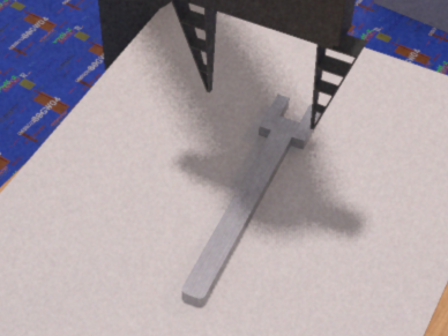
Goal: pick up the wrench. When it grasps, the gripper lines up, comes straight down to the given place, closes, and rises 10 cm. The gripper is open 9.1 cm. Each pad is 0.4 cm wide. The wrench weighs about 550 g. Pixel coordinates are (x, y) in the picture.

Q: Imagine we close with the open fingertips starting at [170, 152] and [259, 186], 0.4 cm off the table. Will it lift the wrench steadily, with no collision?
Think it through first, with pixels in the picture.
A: Way in: a finger hits the wrench at [260, 178].
Answer: No
